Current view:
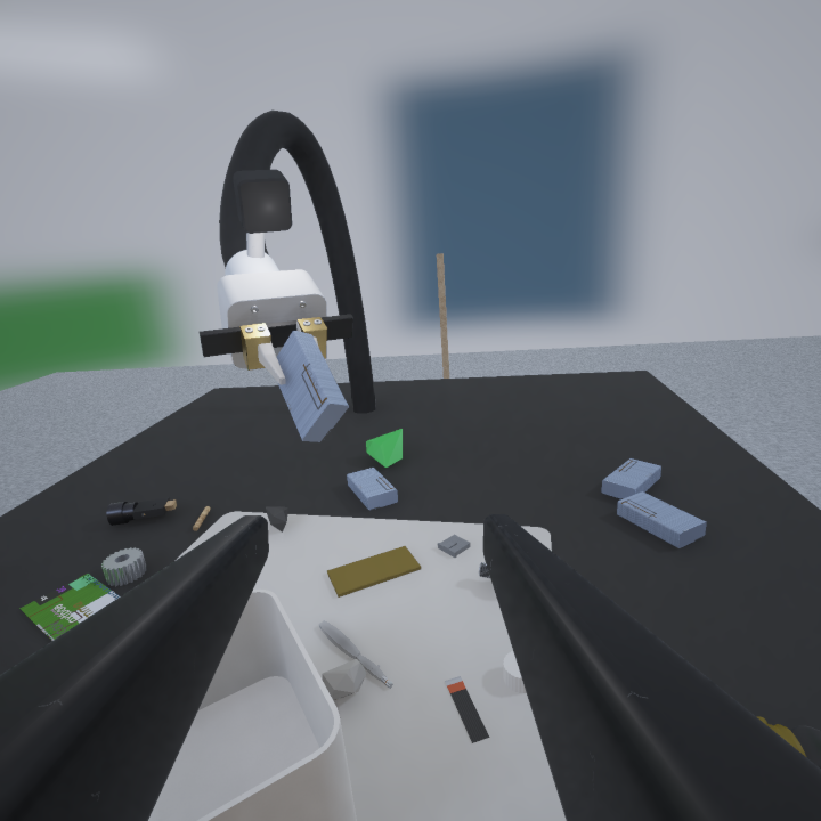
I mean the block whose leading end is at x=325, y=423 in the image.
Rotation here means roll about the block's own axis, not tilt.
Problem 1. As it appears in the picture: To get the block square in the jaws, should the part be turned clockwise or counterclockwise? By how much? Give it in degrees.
27° counterclockwise
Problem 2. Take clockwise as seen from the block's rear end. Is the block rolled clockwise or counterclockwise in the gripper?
Counterclockwise
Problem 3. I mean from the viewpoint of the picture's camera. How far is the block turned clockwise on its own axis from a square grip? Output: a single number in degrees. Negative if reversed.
27
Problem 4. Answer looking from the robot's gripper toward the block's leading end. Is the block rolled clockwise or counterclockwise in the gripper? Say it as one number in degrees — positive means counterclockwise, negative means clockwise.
27
